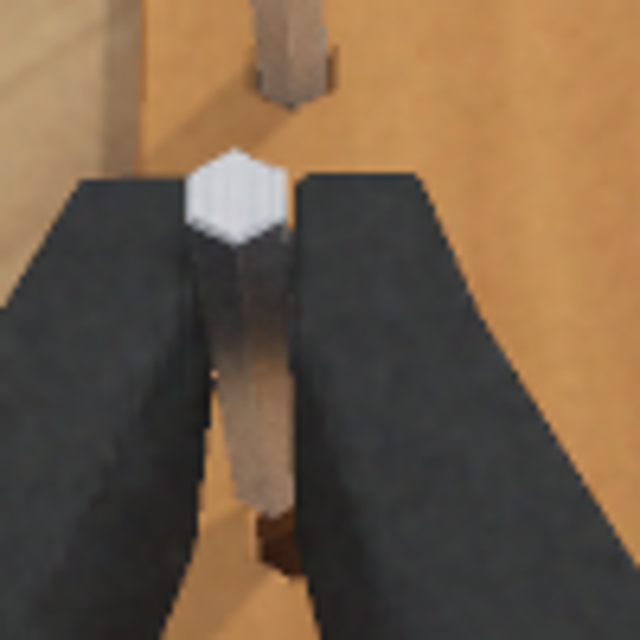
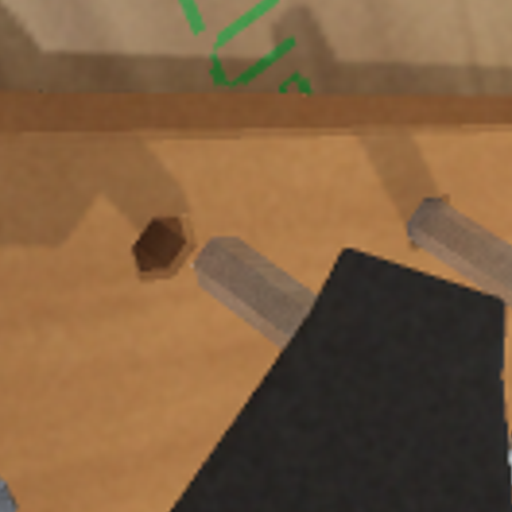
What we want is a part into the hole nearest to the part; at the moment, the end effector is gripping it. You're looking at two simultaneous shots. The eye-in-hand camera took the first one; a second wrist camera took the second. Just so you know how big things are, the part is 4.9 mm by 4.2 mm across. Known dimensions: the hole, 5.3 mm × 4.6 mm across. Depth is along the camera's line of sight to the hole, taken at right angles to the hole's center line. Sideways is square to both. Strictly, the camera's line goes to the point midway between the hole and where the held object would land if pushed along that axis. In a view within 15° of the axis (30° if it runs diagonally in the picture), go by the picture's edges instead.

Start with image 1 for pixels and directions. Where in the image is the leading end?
x=273, y=478

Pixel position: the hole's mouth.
x=294, y=532

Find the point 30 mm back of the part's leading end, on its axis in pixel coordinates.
x=238, y=216

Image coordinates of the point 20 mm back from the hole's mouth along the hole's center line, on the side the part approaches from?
x=278, y=384

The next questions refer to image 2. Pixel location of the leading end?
x=215, y=259

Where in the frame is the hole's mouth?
x=164, y=247

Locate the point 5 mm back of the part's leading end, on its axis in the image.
x=255, y=289

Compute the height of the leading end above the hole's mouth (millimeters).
4 mm

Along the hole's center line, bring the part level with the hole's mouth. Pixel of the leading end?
x=183, y=235

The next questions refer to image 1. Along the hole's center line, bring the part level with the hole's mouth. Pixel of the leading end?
x=277, y=506

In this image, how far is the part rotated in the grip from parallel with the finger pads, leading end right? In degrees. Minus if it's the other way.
1

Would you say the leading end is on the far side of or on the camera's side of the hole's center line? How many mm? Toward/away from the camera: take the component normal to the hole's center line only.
Far side, 2 mm

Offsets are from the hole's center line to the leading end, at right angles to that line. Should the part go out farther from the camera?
No

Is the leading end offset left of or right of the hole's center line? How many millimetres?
Left, 1 mm

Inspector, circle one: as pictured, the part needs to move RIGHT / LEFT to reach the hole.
Right
